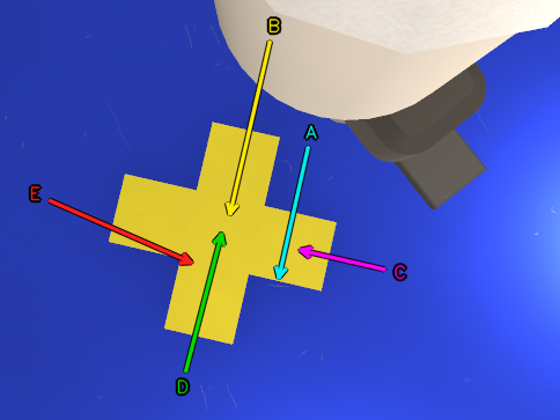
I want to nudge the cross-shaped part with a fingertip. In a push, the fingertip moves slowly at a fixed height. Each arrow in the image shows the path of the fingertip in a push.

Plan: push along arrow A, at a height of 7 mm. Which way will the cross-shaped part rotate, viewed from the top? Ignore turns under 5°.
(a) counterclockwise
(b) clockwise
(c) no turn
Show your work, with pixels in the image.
The push goes from (308, 147) to (278, 277).
In the image, it goes mostly down.
The center of mass is at (223, 231).
The push's line passes right of the center of mass.
Pushing down, right of the center of mass, turns it clockwise.
Answer: b
